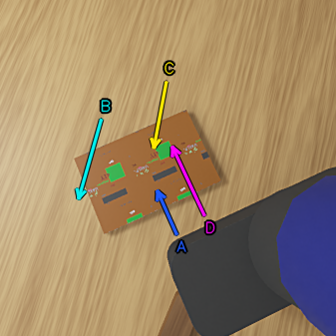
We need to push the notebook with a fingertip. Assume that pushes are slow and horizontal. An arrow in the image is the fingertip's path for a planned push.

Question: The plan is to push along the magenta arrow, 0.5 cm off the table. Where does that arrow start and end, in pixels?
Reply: From (204, 215) to (172, 147)

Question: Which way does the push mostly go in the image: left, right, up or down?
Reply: up

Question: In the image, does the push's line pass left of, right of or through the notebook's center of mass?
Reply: Right of it

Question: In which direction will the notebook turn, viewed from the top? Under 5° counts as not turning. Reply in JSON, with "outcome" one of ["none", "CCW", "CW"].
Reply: {"outcome": "CCW"}
